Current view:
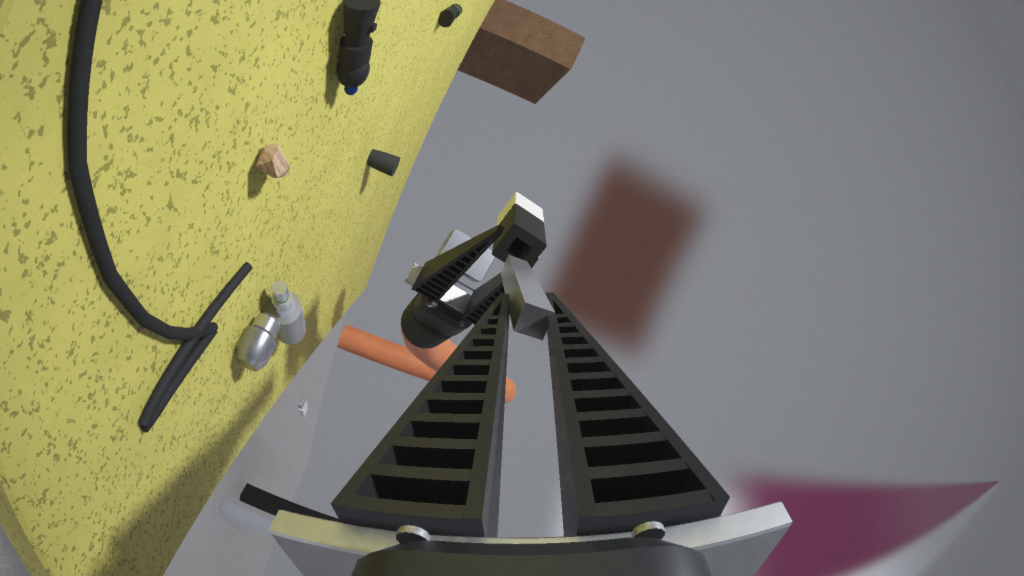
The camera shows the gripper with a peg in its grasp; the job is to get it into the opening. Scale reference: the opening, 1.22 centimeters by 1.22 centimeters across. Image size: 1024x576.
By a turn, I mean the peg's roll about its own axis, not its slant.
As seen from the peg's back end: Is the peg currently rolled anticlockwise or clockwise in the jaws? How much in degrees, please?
23° clockwise
